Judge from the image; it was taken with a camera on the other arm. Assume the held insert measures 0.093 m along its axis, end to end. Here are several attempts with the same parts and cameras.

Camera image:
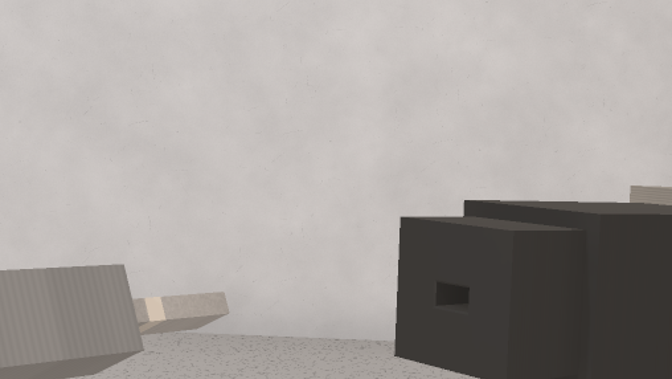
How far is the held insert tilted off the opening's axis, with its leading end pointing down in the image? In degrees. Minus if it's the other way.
-1

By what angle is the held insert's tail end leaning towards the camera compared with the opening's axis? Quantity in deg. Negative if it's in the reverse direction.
8
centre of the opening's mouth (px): (450, 297)
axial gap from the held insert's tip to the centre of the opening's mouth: 28.0 mm

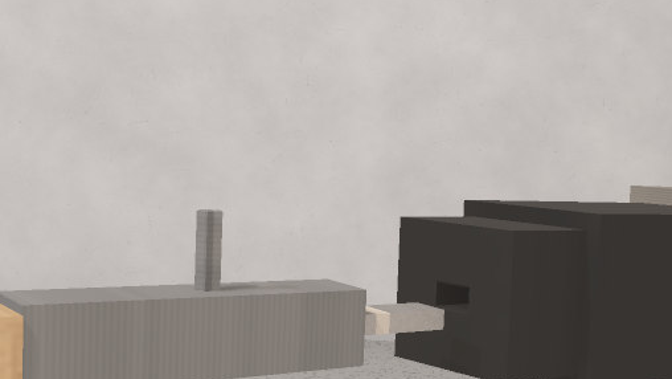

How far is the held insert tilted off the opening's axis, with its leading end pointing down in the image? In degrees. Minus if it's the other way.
1

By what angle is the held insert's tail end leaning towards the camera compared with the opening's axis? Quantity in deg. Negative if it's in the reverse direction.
-5
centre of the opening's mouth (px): (450, 297)
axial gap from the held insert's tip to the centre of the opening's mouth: 4.7 mm

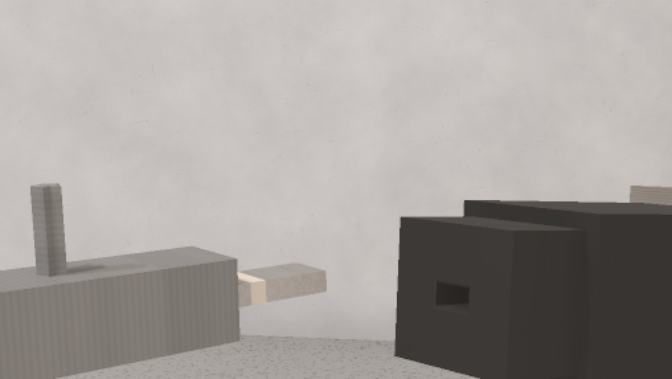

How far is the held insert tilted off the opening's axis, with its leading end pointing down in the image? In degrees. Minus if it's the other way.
-6

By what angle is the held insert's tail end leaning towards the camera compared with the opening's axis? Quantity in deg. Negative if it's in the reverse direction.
0
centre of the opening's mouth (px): (450, 297)
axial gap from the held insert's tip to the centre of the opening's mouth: 18.4 mm

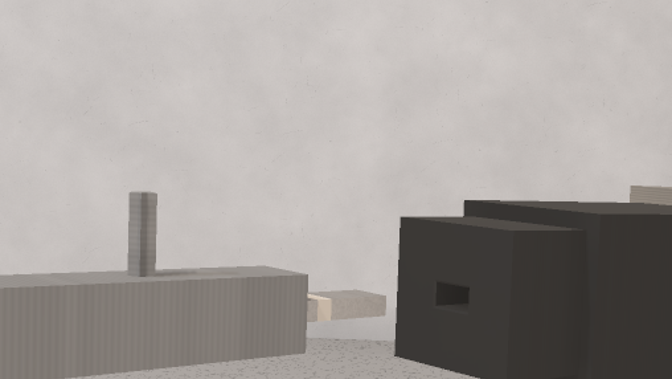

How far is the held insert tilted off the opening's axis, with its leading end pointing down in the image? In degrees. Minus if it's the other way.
0

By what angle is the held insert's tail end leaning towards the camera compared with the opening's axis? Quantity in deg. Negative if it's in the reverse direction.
0
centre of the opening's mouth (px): (450, 297)
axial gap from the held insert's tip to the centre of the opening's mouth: 10.7 mm

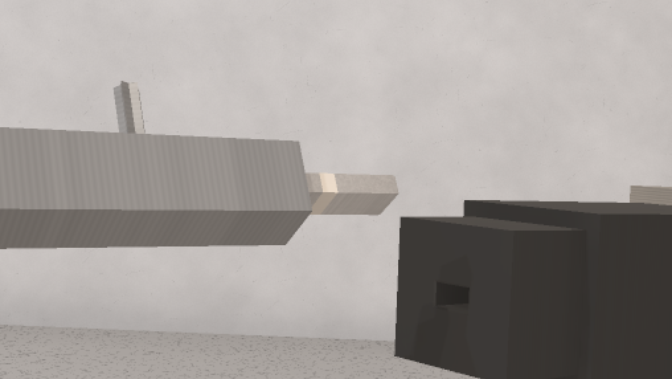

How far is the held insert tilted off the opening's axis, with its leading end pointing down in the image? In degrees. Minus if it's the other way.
0

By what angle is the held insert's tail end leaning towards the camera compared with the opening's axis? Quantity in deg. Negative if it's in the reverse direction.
-11
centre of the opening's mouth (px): (450, 297)
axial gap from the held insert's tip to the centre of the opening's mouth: 9.2 mm

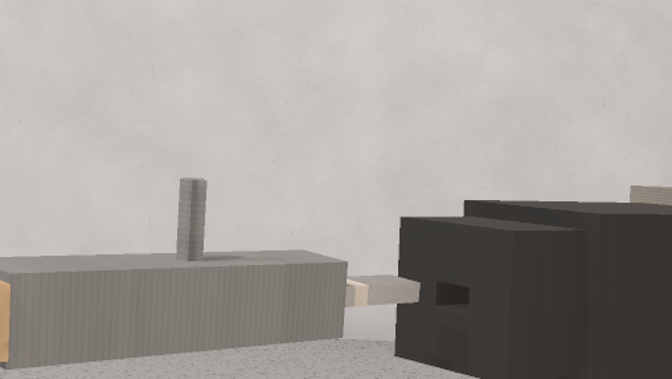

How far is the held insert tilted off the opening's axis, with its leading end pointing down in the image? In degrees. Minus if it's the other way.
0

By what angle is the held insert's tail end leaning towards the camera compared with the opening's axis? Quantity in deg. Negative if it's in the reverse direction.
0
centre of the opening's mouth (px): (450, 297)
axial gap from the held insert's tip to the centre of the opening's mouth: 6.4 mm

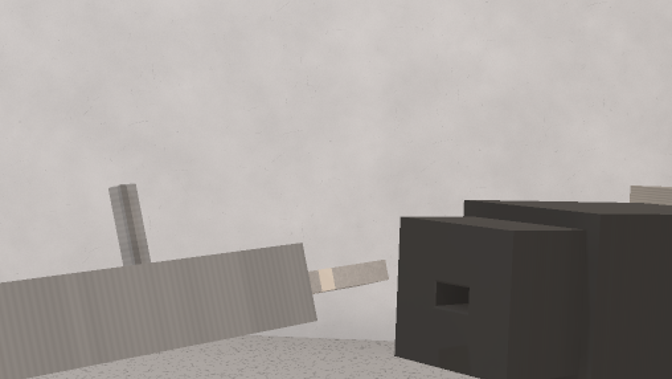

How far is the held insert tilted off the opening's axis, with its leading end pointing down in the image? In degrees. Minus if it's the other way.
-6

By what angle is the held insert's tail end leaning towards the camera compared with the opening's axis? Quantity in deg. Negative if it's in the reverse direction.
1
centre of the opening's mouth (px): (450, 297)
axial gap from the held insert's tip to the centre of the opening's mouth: 10.7 mm

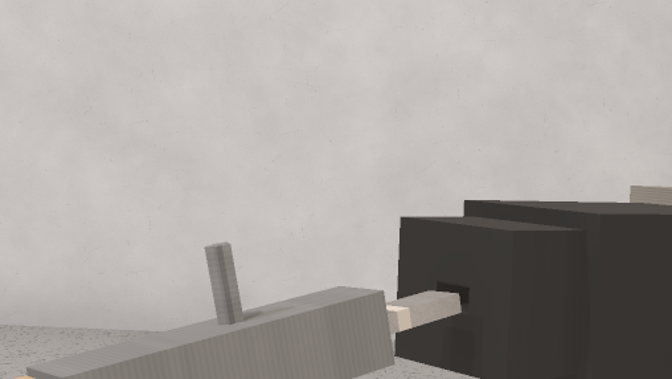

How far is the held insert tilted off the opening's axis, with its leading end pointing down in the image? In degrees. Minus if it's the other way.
-10

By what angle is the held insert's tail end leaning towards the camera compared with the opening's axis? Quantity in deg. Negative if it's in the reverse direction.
-3
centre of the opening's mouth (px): (450, 297)
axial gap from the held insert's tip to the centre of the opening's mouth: 2.9 mm
